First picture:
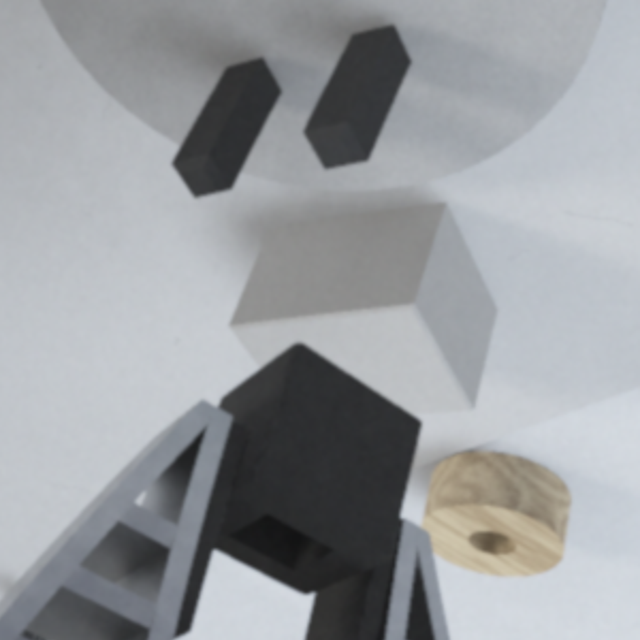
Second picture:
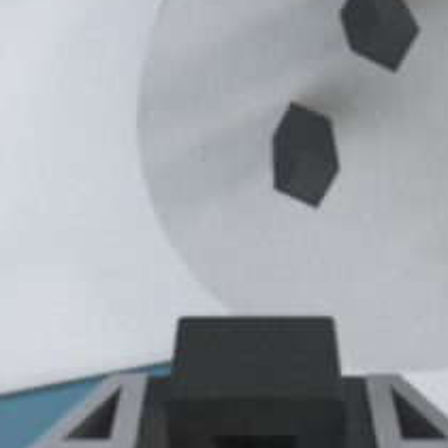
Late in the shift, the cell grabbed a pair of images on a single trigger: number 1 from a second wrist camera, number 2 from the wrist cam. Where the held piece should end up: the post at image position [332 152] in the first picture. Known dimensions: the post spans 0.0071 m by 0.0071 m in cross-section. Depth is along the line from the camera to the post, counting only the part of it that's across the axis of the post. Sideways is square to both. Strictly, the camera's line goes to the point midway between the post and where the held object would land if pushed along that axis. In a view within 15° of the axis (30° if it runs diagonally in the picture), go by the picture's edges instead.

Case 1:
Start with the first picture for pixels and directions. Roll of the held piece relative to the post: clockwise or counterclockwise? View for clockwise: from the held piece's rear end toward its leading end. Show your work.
Across its leading end, its midline runs from (256,369) to (380,446)
Matched to the post, that would run from (281,360) to (355,453)
So it's rolled about 26° counterclockwise
Answer: counterclockwise

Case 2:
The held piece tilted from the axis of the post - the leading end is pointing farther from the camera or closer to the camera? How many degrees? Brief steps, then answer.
Leading end at (319,409)
10 mm back along its center line: (296,487)
If it were straight, that would be at (296,487)
The difference has a component of 0.0 px closer to the camera
At about 4.5 px/mm, that's 0.0 / 4.5 = 0.0 mm
Its rear end leans asin(0.0 / 10) = 0° that way
Answer: 0°

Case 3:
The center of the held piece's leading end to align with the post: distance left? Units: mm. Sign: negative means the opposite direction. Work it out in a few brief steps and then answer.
Leading end at (319,409), post at (332,152)
Gap along the axis ≈ 40.8 mm
Pushed straight on, it lands at (407,157)
Its miss has a component of 70.6 px right
Scale that way ≈ 7.32 px/mm
Offset = 70.6 / 7.32 = 9.6 mm
Answer: +9.6

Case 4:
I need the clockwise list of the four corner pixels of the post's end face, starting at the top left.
(311,143), (340,137), (354,162), (325,167)

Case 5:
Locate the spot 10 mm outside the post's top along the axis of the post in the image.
(309,204)

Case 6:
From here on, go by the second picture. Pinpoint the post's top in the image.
(307,182)

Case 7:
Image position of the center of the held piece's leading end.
(255,381)

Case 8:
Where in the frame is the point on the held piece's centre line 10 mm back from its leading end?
(255,431)

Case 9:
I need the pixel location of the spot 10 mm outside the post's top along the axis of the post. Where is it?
(310,210)

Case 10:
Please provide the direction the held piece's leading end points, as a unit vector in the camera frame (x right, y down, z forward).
[0.00, -0.60, 0.80]

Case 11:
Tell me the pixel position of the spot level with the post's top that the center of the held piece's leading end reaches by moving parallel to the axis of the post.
(255,231)
